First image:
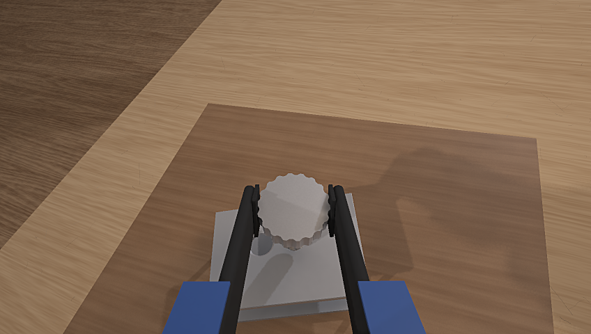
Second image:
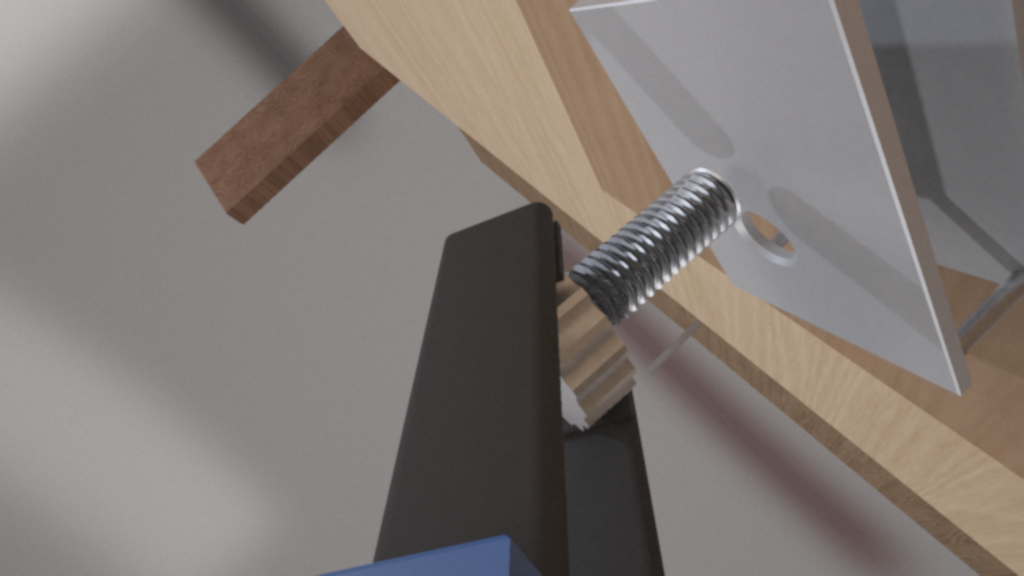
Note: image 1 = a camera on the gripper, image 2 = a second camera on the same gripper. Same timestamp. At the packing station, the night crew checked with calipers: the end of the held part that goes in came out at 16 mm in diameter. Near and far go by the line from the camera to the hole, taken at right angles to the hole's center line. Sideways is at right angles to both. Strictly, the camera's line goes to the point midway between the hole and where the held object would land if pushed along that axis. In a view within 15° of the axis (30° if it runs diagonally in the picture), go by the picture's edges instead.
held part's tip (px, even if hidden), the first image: [293, 239]
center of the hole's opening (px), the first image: [260, 243]
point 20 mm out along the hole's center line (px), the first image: [252, 231]
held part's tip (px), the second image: [714, 194]
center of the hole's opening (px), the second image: [764, 238]
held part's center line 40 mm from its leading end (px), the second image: [588, 302]
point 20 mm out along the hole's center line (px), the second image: [709, 291]
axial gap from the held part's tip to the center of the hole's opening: 8.5 mm
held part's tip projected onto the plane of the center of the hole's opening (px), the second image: [740, 169]
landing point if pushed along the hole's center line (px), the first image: [296, 244]

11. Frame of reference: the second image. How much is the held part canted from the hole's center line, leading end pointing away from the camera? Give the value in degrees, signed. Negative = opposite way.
11.8

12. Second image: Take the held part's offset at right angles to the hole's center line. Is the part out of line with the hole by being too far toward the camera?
Yes

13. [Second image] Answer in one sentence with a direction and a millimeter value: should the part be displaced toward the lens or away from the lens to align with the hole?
It should be displaced 20.2 mm away from the lens.

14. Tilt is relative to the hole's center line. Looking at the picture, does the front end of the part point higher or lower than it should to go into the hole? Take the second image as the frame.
lower
